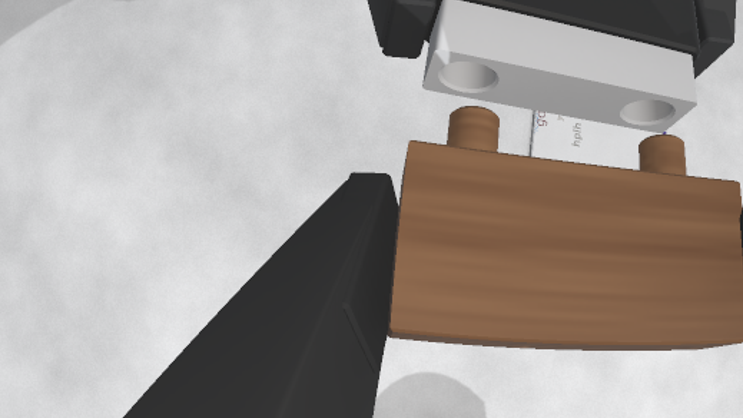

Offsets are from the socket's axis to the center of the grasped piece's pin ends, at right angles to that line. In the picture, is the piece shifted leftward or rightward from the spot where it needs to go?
It's shifted rightward.

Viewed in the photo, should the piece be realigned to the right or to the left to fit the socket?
Left

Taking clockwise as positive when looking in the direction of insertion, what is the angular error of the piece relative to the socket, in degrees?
-3°

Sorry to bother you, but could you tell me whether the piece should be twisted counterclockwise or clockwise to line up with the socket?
Clockwise

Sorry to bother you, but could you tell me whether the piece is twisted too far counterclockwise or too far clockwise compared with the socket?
Counterclockwise

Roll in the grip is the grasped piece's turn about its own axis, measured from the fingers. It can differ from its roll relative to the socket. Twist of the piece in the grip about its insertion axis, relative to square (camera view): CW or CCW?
CW

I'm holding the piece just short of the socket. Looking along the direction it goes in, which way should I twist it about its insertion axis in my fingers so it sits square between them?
Counterclockwise

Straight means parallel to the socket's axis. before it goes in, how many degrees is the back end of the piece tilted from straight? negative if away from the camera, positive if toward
-2°

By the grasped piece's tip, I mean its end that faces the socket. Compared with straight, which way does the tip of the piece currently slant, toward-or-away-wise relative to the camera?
Toward the camera
